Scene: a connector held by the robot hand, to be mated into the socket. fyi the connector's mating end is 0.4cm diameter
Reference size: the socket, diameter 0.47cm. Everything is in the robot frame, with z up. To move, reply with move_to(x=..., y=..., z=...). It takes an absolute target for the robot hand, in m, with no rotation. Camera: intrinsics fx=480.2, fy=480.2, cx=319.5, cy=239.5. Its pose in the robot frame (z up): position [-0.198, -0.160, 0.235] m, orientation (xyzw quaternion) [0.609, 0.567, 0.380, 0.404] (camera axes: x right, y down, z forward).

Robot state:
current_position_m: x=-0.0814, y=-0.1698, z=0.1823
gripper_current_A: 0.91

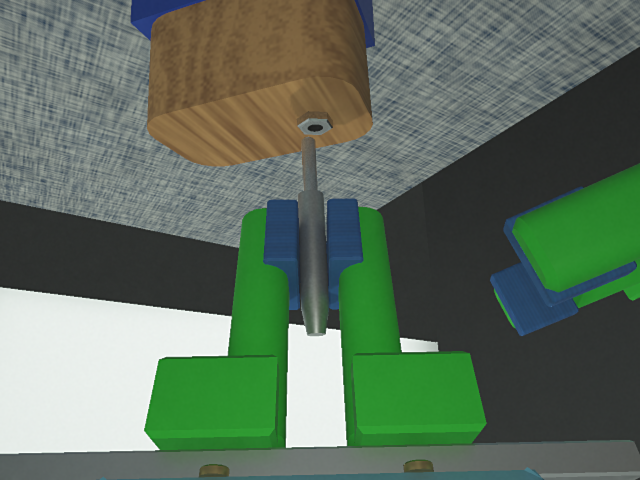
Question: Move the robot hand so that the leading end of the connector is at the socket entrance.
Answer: move_to(x=-0.0773, y=-0.1681, z=0.1755)
